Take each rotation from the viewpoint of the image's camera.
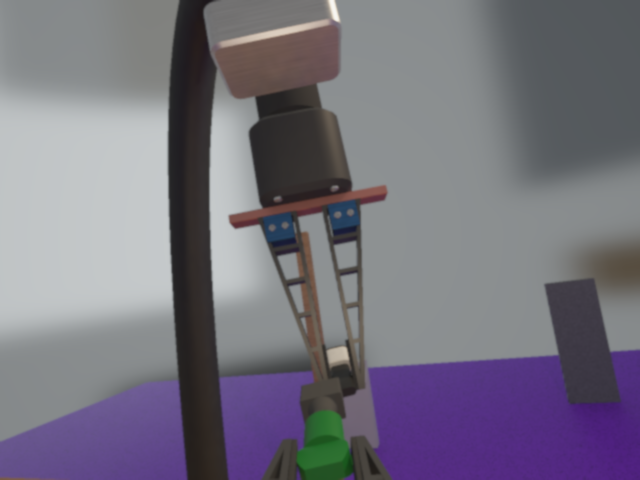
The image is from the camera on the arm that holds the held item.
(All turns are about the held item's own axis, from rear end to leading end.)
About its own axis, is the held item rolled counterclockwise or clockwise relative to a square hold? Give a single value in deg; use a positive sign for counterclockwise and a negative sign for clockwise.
11
